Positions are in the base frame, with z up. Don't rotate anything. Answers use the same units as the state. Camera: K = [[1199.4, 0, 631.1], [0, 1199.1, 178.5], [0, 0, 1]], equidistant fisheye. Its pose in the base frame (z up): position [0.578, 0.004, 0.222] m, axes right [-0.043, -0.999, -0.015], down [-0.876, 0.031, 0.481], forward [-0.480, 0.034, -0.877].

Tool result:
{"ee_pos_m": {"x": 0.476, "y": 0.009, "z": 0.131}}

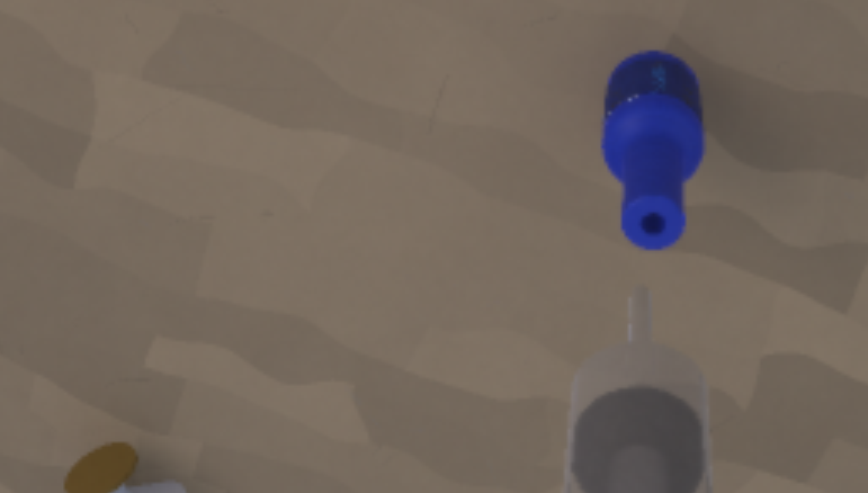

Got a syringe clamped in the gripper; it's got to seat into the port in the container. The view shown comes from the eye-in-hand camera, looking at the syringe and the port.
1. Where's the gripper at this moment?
{"x": 0.476, "y": 0.009, "z": 0.131}
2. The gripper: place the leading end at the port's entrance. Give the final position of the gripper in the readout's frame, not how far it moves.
{"x": 0.476, "y": 0.007, "z": 0.110}
